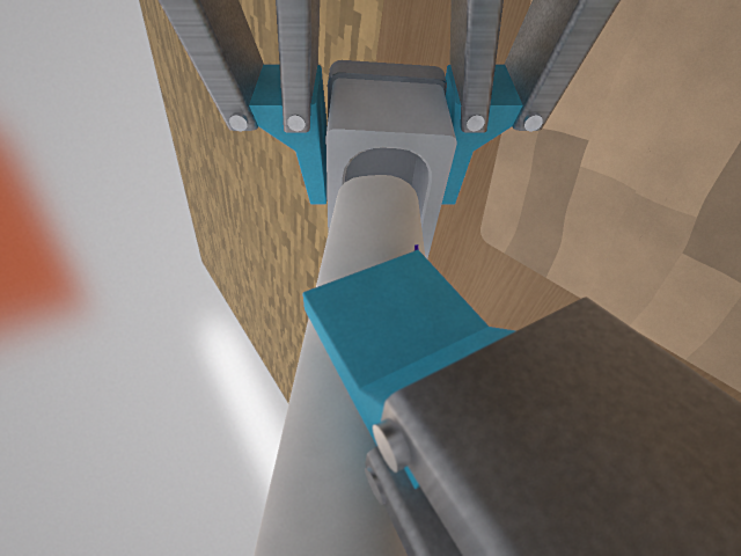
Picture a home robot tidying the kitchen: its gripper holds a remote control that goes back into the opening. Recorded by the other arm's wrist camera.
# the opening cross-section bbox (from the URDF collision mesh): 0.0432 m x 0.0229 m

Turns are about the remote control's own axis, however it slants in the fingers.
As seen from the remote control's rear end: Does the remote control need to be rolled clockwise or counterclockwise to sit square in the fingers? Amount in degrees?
clockwise, 14 deg
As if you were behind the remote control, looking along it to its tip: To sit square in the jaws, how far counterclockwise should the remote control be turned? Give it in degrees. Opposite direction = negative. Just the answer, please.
-14
